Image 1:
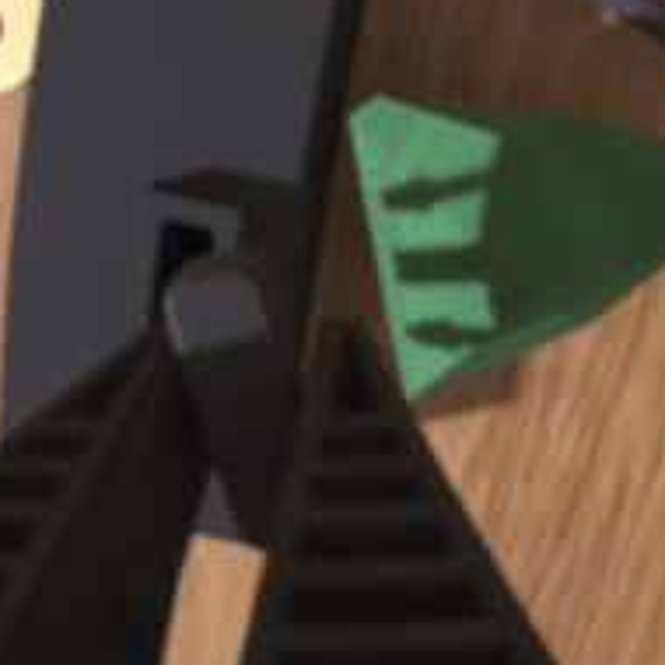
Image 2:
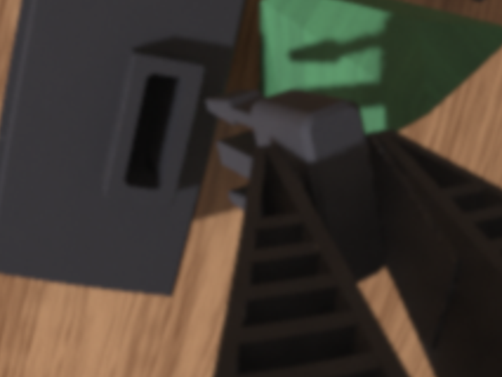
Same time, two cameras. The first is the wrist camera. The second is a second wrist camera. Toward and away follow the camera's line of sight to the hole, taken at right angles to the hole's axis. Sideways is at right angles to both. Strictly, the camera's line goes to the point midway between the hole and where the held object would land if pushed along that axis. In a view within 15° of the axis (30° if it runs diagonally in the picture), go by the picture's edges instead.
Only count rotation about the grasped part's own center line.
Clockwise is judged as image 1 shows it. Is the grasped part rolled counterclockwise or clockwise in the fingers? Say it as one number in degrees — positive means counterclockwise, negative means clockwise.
+11
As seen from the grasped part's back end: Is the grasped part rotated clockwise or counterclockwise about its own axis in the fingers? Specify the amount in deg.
11 degrees counterclockwise
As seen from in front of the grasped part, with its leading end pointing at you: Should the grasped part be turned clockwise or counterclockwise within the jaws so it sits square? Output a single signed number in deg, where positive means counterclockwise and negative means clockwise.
+11
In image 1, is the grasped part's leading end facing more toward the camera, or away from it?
Away
